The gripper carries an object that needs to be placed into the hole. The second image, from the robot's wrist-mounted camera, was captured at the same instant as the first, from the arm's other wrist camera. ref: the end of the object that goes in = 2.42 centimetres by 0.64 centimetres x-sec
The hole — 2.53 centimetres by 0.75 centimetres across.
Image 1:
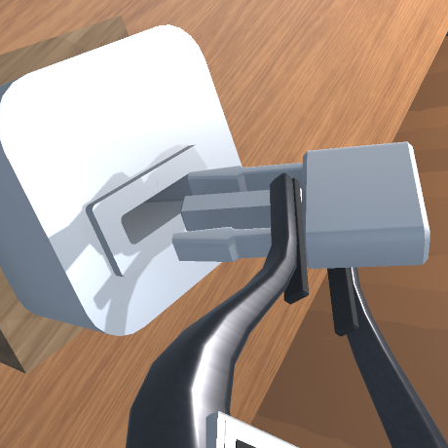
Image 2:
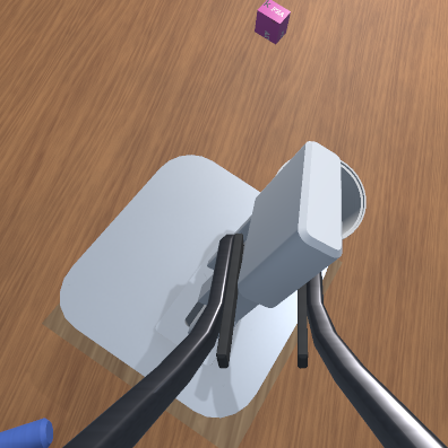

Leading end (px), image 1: [184, 214]
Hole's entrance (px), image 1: [163, 207]
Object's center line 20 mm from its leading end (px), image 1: [276, 208]
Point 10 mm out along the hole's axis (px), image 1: [191, 206]
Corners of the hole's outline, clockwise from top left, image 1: [118, 217], [192, 170], [202, 197], [132, 246]
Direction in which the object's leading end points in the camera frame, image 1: [-0.97, 0.05, 0.26]
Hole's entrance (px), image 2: [221, 290]
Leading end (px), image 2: [210, 298]
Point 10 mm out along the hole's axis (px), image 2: [222, 284]
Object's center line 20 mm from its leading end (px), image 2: [250, 260]
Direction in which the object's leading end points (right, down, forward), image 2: [-0.57, 0.59, 0.57]
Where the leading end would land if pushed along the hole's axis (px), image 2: [210, 304]
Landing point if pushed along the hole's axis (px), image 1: [149, 215]
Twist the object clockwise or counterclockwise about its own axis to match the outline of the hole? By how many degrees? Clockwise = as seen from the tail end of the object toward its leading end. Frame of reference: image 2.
17° clockwise
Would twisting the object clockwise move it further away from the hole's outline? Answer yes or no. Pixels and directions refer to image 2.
No
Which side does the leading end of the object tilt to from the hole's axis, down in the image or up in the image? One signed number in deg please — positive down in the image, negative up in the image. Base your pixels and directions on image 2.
18
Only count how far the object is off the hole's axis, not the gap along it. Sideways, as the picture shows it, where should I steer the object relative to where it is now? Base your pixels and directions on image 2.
Further right
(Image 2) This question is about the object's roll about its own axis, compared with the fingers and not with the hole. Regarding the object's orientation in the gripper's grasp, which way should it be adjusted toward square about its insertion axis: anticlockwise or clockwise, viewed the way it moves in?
Anticlockwise
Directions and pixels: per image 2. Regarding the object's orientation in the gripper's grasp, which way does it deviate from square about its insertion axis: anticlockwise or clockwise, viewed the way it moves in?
Clockwise
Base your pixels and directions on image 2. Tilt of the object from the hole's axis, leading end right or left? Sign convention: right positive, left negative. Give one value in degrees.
-25
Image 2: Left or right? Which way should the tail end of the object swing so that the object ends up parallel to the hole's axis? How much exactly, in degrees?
25° left
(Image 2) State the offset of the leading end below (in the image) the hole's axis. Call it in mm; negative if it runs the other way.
4.0
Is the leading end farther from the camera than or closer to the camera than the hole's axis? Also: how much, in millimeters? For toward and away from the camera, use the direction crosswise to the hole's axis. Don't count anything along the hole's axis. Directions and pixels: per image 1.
4.5 mm closer
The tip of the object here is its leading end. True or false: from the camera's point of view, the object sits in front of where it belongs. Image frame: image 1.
True
